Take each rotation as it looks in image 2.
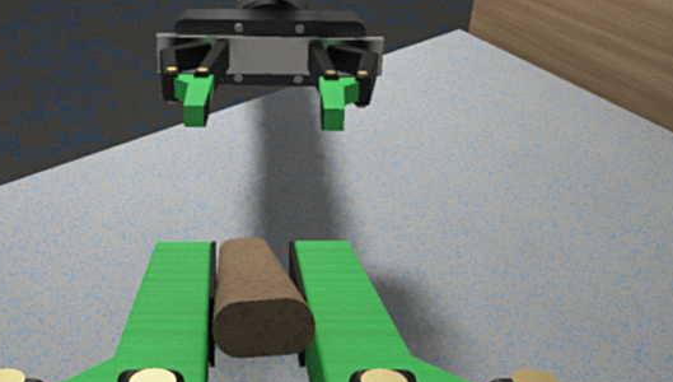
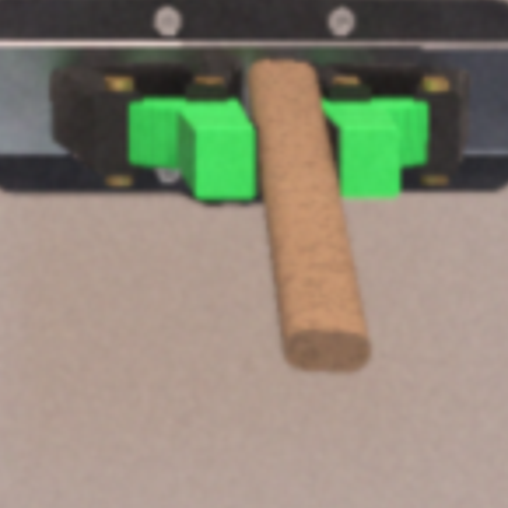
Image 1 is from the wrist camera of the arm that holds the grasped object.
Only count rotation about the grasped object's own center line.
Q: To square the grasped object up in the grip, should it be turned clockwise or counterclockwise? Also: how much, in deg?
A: 4 degrees counterclockwise
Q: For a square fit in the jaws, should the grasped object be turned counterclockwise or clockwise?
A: Counterclockwise
